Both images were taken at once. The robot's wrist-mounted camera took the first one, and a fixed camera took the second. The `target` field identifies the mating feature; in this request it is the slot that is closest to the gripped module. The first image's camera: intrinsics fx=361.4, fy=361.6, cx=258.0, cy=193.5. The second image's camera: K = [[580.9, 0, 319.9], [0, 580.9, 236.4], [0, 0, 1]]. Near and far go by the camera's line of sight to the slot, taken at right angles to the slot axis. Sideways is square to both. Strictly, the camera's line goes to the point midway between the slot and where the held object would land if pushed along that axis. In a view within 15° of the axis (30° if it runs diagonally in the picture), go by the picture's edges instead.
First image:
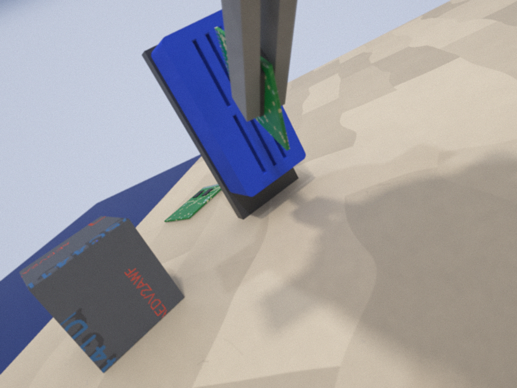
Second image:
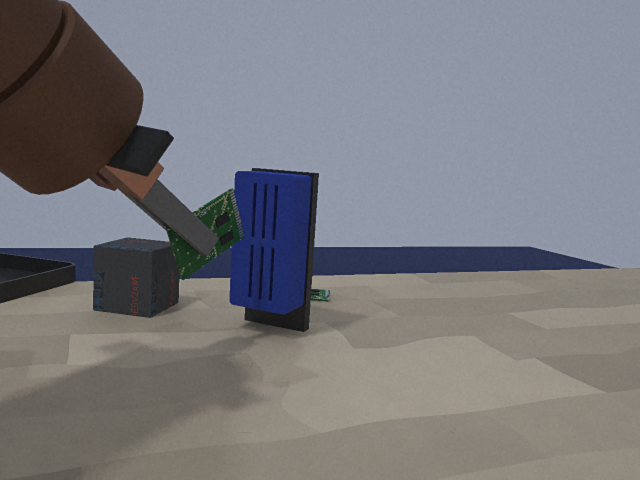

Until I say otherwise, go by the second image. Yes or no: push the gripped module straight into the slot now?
No. Swing the gripped module's tail end 21° toward the top of the picture and 21° nearer to the camera, pivoting on its leading end. Twist it 2° anticlockwise, as seen from its tail end. Then slide it straight in.
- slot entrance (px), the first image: [212, 74]
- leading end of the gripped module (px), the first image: [227, 65]
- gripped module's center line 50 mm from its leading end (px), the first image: [272, 104]
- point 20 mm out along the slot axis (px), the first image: [226, 65]
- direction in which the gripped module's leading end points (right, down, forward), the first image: [-0.42, -0.56, 0.72]
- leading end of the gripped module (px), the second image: [238, 212]
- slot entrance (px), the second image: [253, 210]
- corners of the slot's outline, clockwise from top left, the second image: [253, 183], [256, 183], [253, 237], [251, 237]
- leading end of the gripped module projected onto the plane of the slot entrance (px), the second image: [253, 210]
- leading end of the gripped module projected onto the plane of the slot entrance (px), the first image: [212, 74]

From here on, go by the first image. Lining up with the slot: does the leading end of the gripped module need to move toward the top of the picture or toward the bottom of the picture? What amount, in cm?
up, 0.01 cm
